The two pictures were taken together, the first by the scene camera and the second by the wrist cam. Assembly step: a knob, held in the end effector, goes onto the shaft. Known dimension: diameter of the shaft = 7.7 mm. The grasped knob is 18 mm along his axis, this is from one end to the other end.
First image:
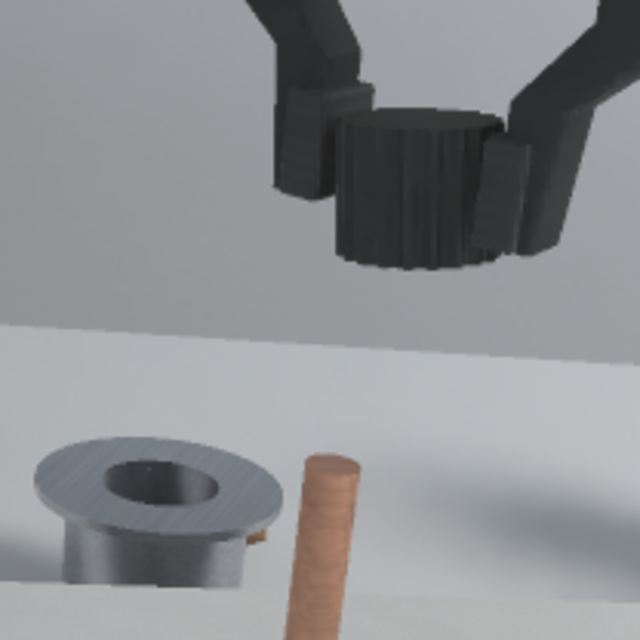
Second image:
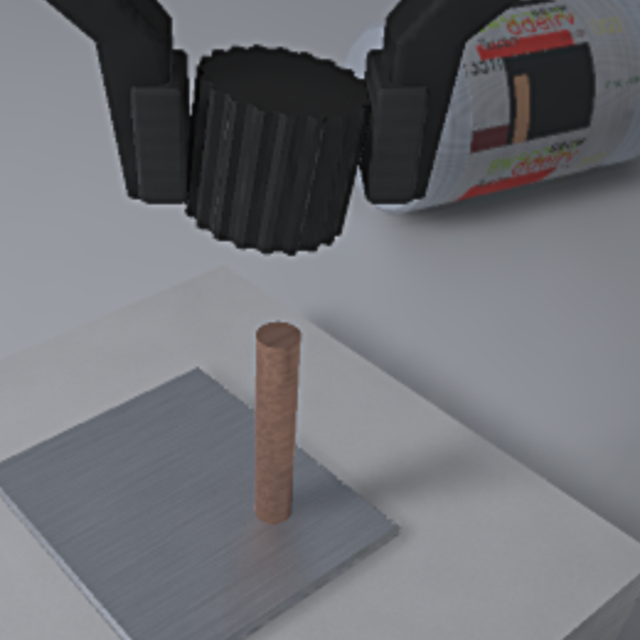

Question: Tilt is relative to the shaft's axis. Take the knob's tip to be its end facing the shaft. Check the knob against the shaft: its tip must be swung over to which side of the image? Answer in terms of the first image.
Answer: Left
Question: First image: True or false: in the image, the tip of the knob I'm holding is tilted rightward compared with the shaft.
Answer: True
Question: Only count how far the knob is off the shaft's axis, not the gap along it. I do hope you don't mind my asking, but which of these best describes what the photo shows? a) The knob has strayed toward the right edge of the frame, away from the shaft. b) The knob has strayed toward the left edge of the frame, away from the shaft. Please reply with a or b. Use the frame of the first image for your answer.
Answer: a
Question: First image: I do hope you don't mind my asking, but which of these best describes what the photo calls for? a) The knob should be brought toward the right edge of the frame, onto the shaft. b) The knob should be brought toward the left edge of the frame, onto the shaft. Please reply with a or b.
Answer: b
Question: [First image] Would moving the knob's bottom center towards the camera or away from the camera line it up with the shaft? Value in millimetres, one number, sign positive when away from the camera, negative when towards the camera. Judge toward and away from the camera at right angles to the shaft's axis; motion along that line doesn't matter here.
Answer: -9
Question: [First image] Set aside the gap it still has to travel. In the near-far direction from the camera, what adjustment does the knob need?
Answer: Move it nearer the camera.
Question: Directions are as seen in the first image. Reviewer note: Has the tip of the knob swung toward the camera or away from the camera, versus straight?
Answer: The tip has swung 4° toward the camera.
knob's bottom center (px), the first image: [418, 253]
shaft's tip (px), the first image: [333, 464]
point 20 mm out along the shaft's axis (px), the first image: [350, 323]
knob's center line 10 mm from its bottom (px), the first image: [419, 177]
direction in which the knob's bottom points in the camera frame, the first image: [-0.02, 0.92, 0.39]
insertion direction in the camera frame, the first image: [-0.15, 0.89, 0.44]
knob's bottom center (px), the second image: [263, 212]
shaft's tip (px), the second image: [278, 334]
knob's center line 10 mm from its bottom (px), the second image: [276, 140]
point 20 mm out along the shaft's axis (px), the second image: [282, 226]
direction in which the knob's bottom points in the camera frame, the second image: [-0.14, 0.69, 0.71]
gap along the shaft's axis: 28 mm
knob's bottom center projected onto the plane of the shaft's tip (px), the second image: [261, 376]
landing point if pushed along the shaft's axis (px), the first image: [391, 449]
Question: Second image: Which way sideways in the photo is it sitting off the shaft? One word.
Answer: left
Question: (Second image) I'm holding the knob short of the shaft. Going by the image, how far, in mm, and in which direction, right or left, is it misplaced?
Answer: 3 mm, left
